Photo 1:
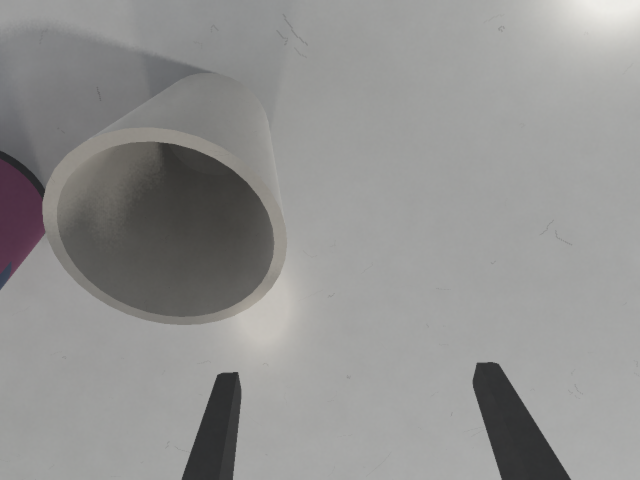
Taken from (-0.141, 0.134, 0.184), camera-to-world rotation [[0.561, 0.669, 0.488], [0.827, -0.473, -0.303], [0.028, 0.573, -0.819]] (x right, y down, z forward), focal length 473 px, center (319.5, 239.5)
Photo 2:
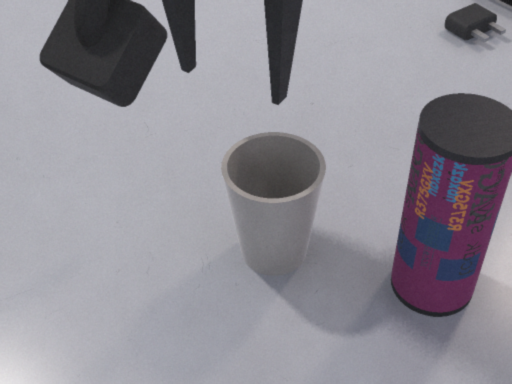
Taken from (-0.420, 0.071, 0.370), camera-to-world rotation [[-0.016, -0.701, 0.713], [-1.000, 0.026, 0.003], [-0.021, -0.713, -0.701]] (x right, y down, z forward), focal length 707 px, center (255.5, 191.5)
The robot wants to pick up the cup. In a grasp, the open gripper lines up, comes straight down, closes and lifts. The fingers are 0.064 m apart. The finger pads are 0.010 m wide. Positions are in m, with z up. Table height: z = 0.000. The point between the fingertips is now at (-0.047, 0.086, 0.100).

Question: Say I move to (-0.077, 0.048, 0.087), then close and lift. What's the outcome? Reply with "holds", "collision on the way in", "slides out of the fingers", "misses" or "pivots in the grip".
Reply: misses
